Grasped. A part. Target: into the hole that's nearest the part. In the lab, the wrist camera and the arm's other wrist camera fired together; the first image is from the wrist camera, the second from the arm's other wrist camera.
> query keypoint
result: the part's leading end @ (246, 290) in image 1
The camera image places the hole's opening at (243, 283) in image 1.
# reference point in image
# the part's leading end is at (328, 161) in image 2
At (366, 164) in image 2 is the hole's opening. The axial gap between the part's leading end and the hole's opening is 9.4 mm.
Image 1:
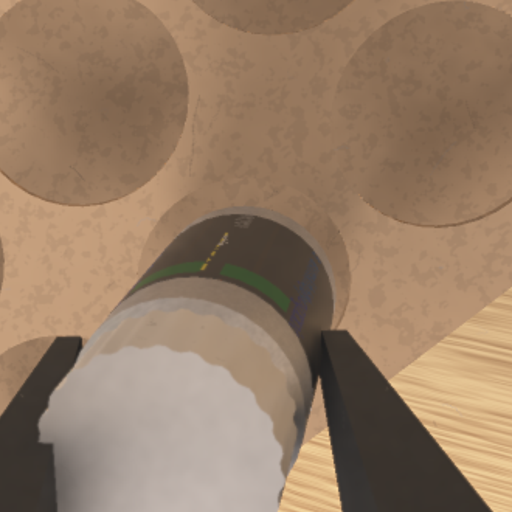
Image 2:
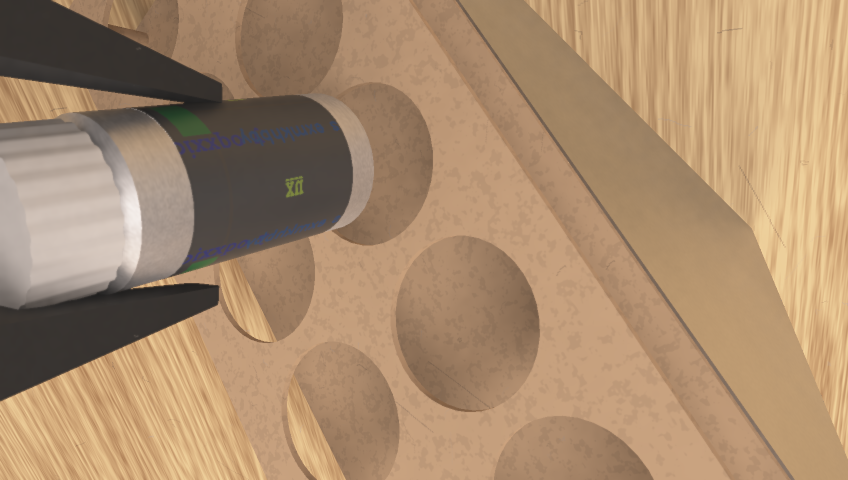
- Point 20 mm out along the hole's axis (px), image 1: (251, 321)
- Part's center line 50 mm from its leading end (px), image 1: (182, 415)
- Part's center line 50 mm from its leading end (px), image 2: (80, 206)
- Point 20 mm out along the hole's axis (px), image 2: (293, 157)
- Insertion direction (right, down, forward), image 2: [0.57, -0.02, 0.82]
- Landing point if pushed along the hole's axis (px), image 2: (360, 164)
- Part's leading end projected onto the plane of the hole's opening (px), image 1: (243, 273)
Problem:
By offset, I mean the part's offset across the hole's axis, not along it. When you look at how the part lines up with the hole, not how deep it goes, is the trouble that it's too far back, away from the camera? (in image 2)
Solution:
Yes
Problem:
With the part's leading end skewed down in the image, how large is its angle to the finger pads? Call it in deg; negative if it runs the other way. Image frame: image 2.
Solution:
-10
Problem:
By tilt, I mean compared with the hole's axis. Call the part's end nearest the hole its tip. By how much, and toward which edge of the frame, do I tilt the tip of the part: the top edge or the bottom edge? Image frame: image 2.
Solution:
11° toward the bottom edge
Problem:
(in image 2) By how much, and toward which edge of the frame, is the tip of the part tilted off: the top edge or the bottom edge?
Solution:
11° toward the top edge
